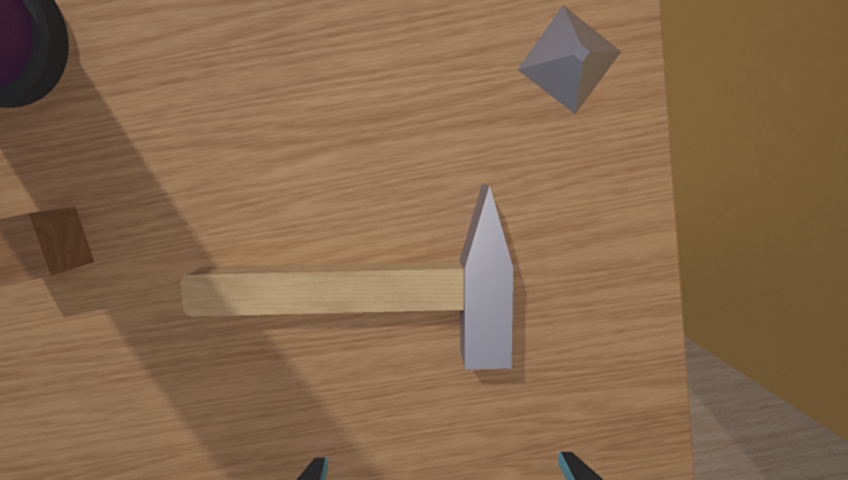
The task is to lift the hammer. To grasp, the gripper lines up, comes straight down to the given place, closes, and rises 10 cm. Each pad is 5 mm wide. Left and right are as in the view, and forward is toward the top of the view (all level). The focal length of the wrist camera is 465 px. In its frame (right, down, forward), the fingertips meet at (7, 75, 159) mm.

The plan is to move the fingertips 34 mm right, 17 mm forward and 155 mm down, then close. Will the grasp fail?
No
